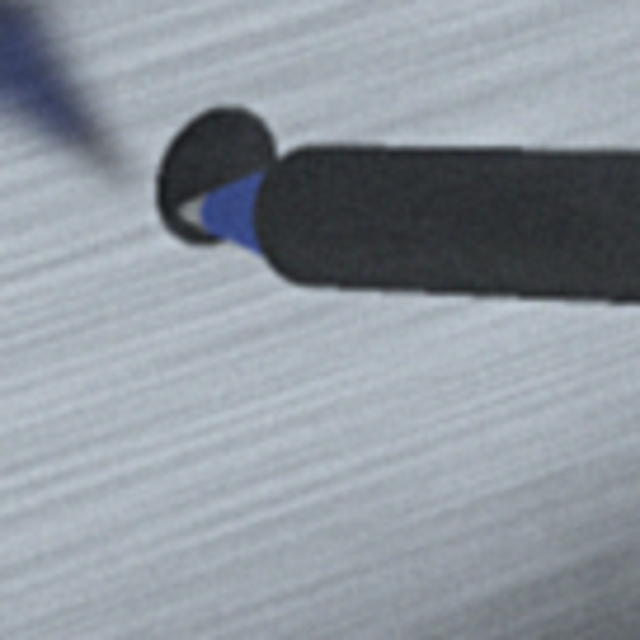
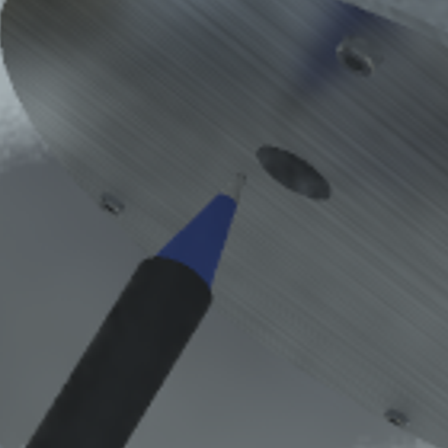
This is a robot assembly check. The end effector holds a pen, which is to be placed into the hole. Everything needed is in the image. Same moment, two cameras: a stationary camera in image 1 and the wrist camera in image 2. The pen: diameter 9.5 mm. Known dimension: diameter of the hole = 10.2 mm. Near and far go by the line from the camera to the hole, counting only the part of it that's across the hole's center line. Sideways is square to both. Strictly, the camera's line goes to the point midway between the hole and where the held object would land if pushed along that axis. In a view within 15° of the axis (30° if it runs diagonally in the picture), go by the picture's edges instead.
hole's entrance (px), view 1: (216,176)
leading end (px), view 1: (187,212)
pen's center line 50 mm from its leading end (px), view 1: (611,226)
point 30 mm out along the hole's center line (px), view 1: (480,316)
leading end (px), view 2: (242,175)
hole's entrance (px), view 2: (293,173)
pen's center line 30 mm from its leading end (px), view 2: (114,383)
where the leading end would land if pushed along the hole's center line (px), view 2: (261,148)
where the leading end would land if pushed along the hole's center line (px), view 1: (157,195)

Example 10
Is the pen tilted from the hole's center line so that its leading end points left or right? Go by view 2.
left

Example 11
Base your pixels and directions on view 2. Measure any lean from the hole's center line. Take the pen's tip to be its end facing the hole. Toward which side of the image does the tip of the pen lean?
Left

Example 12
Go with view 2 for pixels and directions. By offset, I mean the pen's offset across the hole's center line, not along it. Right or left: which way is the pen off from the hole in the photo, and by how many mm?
Left, 5 mm

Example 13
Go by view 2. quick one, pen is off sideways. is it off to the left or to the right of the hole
to the left

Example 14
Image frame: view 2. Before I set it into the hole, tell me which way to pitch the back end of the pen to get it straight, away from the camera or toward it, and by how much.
Away from the camera by 17°

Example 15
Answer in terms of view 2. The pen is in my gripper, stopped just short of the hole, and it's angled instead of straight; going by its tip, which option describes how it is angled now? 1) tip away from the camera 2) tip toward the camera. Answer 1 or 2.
1

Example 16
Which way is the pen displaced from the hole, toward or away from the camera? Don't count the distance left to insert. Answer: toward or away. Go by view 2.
toward

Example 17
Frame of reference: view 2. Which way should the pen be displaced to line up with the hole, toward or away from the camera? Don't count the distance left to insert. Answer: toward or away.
away
